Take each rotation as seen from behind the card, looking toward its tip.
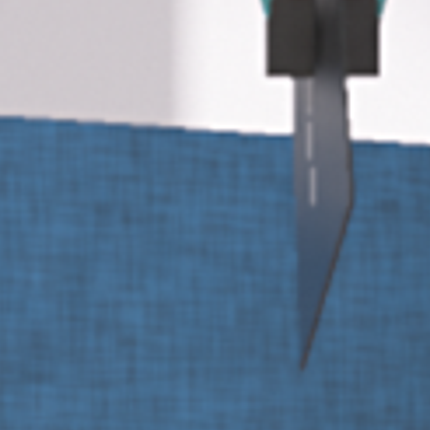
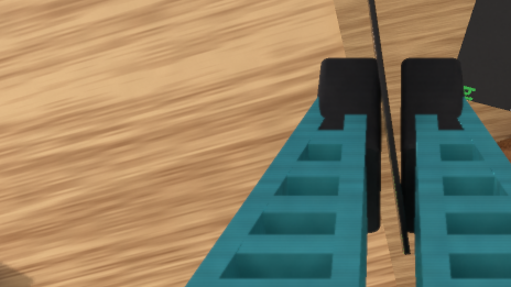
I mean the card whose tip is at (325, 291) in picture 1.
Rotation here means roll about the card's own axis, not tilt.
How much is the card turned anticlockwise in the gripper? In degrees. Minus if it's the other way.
8
